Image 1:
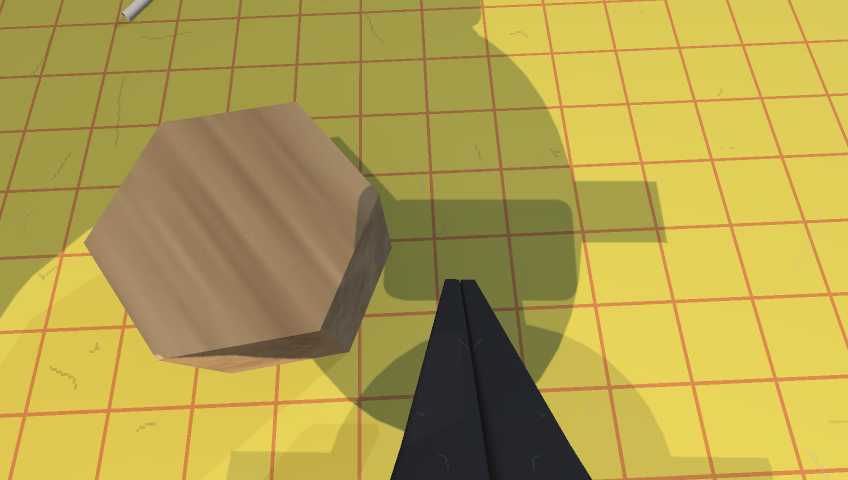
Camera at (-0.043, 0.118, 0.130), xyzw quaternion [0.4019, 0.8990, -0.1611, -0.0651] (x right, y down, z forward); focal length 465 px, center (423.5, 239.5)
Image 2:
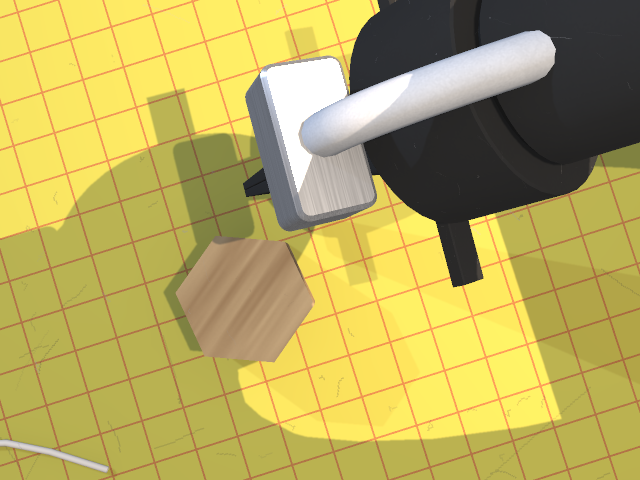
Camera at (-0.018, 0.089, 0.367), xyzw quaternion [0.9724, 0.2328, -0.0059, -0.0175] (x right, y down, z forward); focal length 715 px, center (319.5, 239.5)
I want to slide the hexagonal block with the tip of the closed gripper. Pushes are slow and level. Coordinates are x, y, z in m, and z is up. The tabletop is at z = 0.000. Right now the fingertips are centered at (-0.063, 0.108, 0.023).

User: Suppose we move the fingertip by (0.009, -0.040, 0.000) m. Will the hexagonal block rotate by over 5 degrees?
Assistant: Yes
